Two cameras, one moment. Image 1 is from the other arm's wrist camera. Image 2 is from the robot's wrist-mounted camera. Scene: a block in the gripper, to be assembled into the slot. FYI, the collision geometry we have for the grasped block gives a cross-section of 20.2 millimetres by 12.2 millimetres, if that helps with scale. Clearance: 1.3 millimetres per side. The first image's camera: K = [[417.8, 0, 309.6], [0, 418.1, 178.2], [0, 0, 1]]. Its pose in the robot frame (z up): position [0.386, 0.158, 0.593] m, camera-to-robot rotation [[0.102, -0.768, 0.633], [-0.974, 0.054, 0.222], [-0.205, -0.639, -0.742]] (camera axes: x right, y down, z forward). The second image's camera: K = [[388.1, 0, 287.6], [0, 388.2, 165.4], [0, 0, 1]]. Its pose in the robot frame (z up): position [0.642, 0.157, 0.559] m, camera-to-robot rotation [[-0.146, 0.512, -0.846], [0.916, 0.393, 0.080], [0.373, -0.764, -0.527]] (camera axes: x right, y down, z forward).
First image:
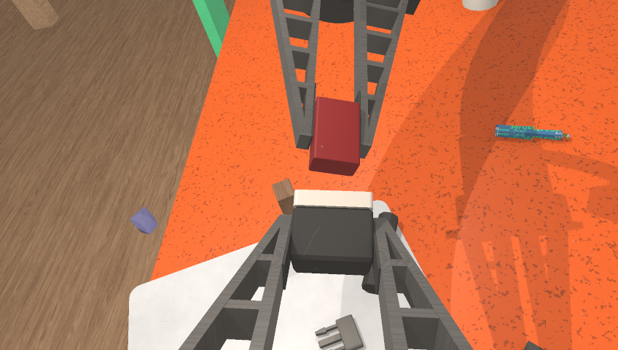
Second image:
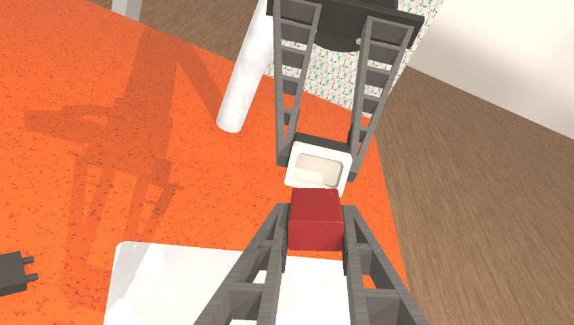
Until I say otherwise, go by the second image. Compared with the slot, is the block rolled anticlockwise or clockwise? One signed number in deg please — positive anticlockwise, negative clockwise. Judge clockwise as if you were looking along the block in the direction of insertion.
13

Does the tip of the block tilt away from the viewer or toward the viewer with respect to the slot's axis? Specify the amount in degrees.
0 degrees

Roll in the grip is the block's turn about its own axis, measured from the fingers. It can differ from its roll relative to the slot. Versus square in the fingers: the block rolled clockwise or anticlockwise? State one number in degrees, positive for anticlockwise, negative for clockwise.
0

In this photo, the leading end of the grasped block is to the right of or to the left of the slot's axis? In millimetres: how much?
left, 1.7 mm

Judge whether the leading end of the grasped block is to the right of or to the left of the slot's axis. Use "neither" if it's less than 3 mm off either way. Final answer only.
neither

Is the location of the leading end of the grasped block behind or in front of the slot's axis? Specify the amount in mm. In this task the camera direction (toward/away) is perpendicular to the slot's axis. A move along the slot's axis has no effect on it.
behind, 6.7 mm

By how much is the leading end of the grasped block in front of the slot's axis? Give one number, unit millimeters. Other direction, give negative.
-6.7
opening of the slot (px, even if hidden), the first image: [333, 202]
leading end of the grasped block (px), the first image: [333, 167]
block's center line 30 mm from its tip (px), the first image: [335, 109]
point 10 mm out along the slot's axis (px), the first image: [333, 179]
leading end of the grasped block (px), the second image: [314, 200]
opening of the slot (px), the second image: [317, 171]
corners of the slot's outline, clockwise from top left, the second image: [298, 151], [344, 162], [336, 190], [291, 180]
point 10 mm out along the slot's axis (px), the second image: [318, 179]
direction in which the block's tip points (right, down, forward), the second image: [0.06, -0.33, 0.94]
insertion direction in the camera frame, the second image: [0.06, -0.33, 0.94]
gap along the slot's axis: 19.1 mm
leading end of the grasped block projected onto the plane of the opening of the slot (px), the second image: [314, 184]
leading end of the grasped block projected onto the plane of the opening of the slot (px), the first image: [332, 208]

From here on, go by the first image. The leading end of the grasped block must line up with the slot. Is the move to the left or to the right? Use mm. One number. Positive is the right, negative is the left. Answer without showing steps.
0.1
